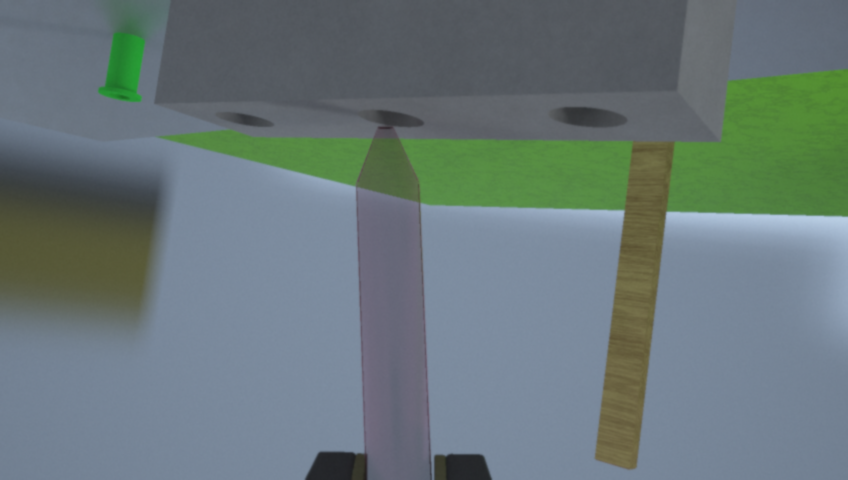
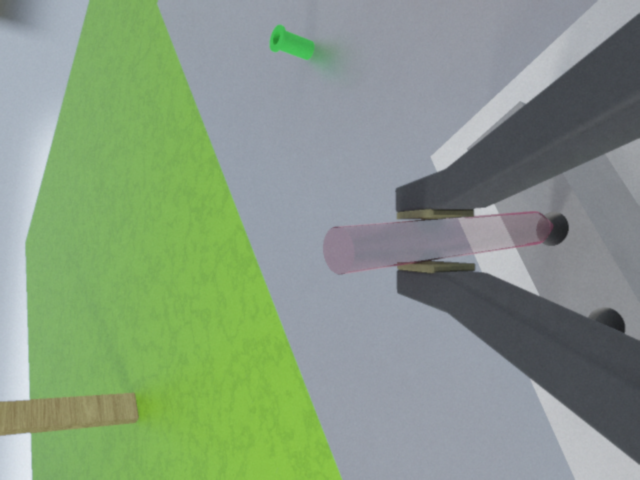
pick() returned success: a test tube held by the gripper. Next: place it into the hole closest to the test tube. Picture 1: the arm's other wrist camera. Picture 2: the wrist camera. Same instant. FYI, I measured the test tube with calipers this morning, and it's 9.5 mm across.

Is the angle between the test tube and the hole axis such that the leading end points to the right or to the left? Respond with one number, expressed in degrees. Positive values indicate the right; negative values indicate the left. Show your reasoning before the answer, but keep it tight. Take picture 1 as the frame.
Leading end at (385, 127)
50 mm back along its center line: (398, 467)
If it were straight, that would be at (338, 461)
The difference has a component of 59.7 px to the right
At about 6.89 px/mm, that's 59.7 / 6.89 = 8.7 mm
Its rear end leans asin(8.7 / 50) = 10° that way, so its leading end points to the left
Answer: -10
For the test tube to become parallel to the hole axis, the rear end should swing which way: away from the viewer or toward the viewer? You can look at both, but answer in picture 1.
Away
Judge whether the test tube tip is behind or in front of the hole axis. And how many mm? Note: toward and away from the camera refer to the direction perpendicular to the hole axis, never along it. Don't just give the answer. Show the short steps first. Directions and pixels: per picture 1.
Picture 1: leading end at (385, 127), hole at (390, 118)
Picture 2: leading end at (549, 226), hole at (552, 228)
Let g be the gap along the axis, d the offset away from picture 1's camera, and s the offset to the right in picture 1
s ≈ -0.6 mm
In picture 1 it looks 1.4 mm out along the axis: 0.98 g + 0.21 d = 1.4
In picture 2 it looks 0.9 mm out along the axis: 0.52 g + 0.85 d - 0.11 s = 0.9
Solving: g = 1.4 mm, d = 0.1 mm
Answer: 0.1 mm behind
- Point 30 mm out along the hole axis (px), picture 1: (362, 317)
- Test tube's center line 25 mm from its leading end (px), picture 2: (499, 231)
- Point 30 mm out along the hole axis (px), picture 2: (488, 215)
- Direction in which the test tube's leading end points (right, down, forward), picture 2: [0.78, -0.08, 0.62]
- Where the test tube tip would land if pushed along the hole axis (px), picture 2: (551, 226)
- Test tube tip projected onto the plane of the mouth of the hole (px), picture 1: (386, 118)
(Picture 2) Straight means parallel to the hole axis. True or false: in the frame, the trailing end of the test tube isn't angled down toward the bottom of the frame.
False
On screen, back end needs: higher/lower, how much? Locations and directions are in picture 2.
Higher, 9°
